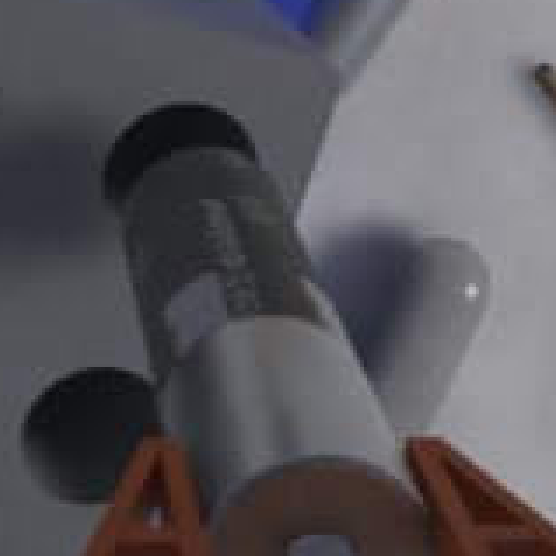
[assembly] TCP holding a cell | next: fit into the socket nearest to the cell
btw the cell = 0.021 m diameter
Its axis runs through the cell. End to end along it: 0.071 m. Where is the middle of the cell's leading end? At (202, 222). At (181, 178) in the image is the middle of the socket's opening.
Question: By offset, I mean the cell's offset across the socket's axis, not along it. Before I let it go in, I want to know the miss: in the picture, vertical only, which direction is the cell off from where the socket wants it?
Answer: Down
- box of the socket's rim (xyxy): [103, 103, 258, 252]
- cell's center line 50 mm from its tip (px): (274, 436)
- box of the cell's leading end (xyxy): [120, 146, 284, 297]
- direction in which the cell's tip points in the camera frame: [-0.02, -0.27, 0.96]
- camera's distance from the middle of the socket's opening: 22.0 cm
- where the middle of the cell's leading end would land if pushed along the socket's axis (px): (180, 187)
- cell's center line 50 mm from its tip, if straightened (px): (334, 430)
